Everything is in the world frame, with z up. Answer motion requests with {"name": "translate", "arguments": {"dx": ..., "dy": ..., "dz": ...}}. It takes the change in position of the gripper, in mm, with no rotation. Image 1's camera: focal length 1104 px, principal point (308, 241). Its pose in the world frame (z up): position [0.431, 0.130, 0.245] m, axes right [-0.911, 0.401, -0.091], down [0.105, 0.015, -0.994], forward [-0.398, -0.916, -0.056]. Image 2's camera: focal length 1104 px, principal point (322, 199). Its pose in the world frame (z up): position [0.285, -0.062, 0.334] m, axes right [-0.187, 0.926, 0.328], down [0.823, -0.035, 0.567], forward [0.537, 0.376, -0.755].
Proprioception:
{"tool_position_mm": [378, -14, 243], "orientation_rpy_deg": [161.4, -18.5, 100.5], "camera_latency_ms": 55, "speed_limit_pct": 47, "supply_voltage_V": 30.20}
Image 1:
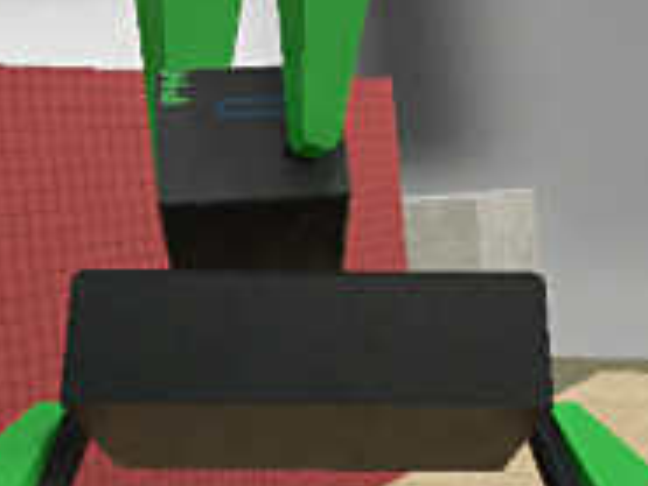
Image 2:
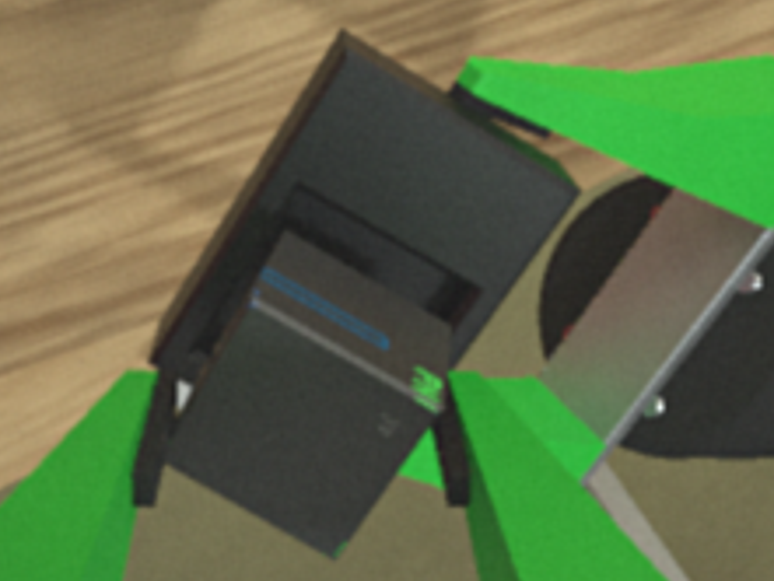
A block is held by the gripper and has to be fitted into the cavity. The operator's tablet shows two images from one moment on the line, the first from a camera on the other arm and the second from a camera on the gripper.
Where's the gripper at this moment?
[378, -14, 243]
